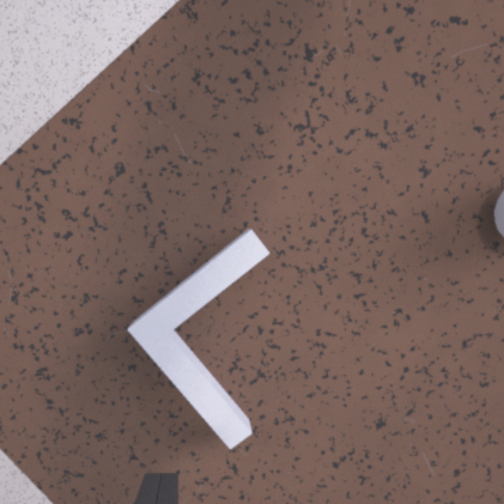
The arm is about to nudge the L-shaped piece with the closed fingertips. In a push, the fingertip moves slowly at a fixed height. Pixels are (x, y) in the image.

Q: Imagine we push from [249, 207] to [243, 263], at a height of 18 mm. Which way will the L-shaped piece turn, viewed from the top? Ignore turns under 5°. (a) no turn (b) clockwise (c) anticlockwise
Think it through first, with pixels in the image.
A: In the image, it goes mostly down.
The center of mass is at [198, 336].
The push's line passes right of the center of mass.
Pushing down, right of the center of mass, turns it clockwise.
Answer: b
